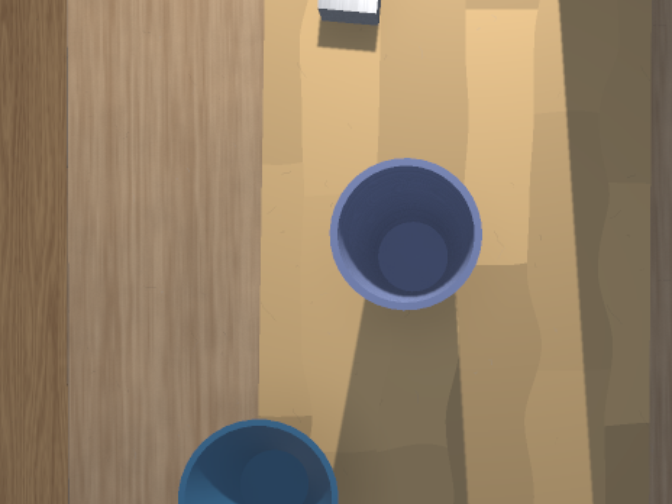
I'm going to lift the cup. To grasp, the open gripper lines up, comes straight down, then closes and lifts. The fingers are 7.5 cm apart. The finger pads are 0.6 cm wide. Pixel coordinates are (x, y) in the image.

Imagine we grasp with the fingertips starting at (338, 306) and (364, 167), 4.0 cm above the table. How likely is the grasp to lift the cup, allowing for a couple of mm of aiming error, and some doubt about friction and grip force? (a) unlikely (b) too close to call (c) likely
a
